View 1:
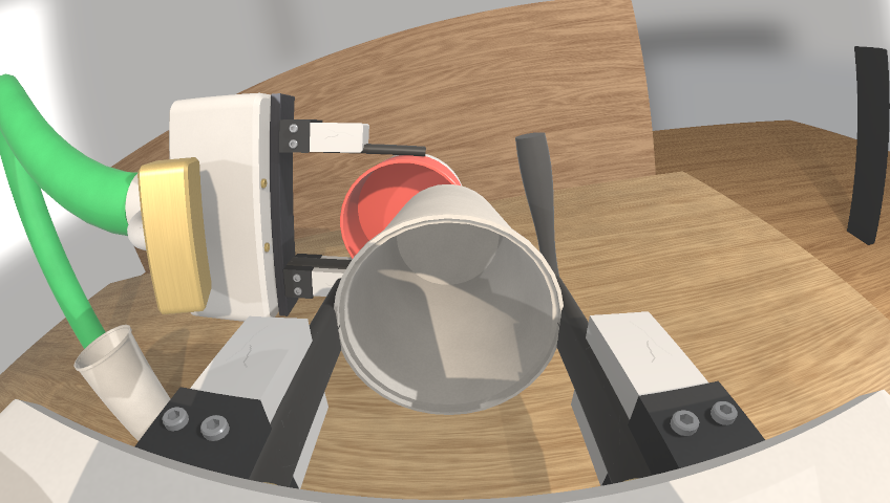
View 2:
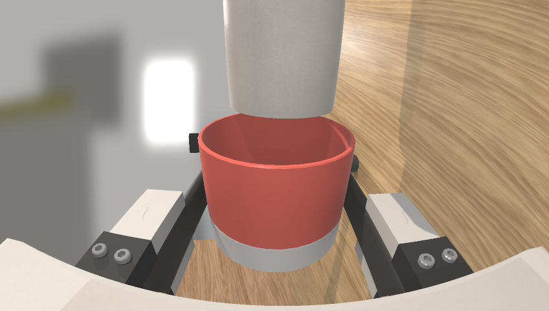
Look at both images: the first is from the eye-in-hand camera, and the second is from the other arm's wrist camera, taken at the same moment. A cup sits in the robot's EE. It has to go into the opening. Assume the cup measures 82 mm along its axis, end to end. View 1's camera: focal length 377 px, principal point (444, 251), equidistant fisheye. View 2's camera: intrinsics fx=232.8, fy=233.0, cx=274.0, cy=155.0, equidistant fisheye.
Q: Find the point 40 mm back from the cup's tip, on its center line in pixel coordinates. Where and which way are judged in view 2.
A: (283, 19)
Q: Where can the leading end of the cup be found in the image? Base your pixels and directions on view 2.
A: (281, 103)
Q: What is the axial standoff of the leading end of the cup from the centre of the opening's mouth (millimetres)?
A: 6 mm
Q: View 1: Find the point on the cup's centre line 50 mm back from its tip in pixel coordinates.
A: (448, 280)
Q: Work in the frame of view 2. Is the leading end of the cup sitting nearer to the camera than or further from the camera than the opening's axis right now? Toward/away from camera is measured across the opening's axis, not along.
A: Further
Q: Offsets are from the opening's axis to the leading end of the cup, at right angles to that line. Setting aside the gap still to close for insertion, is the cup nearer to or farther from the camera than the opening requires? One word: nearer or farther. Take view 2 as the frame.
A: farther
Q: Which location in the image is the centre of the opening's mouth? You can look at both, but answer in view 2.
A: (276, 129)
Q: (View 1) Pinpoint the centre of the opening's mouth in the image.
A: (404, 225)
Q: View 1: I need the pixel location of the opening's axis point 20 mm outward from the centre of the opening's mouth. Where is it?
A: (399, 238)
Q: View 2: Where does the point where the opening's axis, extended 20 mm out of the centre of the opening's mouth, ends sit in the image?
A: (277, 80)
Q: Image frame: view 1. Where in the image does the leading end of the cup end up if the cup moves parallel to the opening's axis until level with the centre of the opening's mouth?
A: (447, 233)
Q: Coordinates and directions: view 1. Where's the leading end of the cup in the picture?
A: (447, 237)
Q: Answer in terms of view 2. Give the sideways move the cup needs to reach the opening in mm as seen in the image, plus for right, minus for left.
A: -2 mm
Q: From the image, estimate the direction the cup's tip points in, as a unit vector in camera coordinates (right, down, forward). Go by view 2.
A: [-0.02, 0.90, 0.43]
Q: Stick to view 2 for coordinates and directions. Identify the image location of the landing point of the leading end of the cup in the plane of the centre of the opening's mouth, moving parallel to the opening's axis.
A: (281, 115)
